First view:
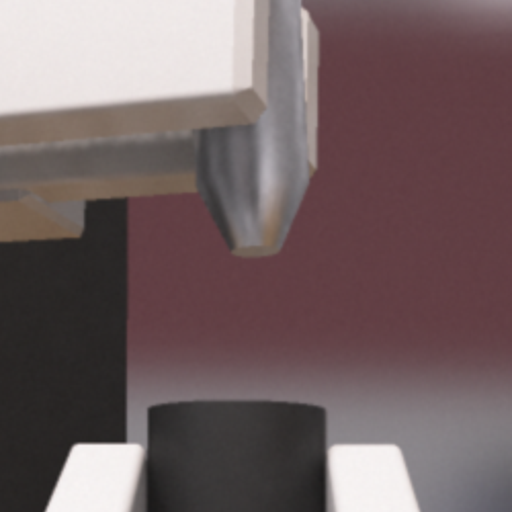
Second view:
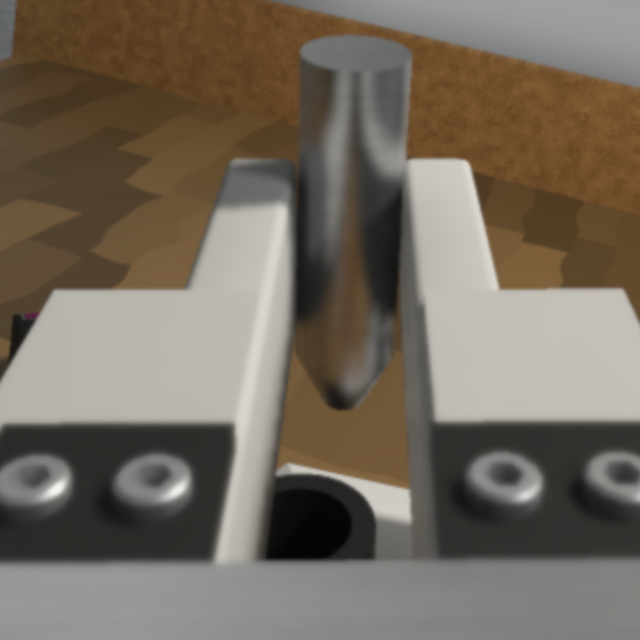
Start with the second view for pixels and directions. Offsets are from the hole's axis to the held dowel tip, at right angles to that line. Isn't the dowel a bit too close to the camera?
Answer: No

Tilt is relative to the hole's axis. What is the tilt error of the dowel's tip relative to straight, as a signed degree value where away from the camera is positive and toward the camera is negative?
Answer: +2.4°

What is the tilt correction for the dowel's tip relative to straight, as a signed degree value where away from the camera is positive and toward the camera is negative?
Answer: -2.4°

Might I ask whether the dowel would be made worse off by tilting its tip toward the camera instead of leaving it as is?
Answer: No

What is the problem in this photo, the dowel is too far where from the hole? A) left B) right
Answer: B

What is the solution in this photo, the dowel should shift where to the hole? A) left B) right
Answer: A

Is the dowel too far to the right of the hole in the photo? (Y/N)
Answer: Y
